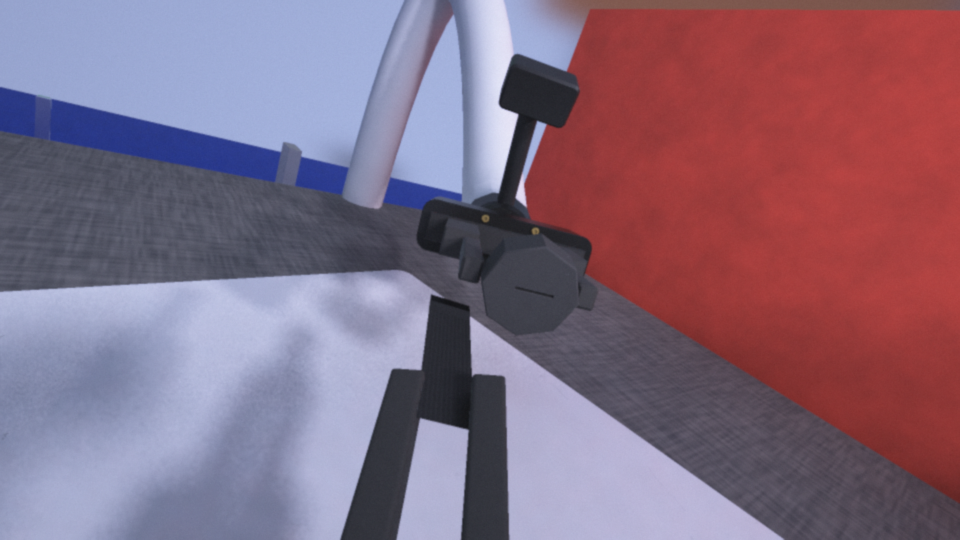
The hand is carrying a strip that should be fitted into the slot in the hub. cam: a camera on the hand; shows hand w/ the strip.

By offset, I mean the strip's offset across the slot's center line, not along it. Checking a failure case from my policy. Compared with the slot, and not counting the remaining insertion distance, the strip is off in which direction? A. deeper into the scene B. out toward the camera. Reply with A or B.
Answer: B
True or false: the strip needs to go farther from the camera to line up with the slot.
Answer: True
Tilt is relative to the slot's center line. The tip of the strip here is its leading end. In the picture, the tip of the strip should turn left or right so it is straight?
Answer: right
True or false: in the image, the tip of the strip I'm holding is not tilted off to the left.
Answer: False
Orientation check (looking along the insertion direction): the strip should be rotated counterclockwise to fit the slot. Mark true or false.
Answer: True
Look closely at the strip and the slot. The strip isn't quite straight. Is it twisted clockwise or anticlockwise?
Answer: clockwise
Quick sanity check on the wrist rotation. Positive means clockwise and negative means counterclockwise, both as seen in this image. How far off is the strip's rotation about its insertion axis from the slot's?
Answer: 6.8°
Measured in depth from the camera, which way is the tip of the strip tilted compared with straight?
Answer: Toward the camera
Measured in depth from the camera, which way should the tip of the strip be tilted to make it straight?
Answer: Away from the camera
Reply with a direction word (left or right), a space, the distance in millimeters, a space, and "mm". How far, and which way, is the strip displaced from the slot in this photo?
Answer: left 31.9 mm
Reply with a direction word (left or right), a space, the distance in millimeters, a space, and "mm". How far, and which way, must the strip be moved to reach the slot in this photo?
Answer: right 31.9 mm
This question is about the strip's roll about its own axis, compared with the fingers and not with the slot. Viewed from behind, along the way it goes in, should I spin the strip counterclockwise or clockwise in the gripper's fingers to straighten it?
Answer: counterclockwise
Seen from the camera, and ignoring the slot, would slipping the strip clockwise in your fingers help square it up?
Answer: No
